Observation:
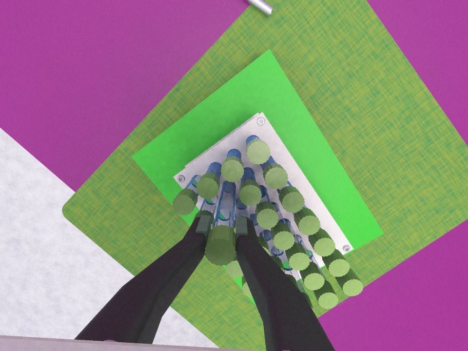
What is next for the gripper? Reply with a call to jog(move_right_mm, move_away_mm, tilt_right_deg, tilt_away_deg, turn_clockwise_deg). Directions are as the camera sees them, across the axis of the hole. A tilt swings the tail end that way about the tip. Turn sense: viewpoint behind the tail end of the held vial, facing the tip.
jog(-0.1, 0.2, 0, 0, 0)
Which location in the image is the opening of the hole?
[229, 186]
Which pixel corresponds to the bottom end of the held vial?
[229, 186]
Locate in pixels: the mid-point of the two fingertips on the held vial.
[223, 227]
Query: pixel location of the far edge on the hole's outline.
[228, 193]
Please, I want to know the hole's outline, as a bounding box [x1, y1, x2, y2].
[222, 179, 236, 193]
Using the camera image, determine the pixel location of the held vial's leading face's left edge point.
[223, 185]
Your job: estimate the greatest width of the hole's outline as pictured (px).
14 px
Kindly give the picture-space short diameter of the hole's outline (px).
13 px
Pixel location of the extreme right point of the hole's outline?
[235, 187]
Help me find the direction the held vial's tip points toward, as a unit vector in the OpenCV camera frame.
[0.03, -0.25, 0.97]
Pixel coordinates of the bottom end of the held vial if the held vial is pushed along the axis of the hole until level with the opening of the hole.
[229, 186]
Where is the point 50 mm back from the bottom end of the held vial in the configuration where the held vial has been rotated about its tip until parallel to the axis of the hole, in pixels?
[226, 209]
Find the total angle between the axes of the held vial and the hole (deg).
0°
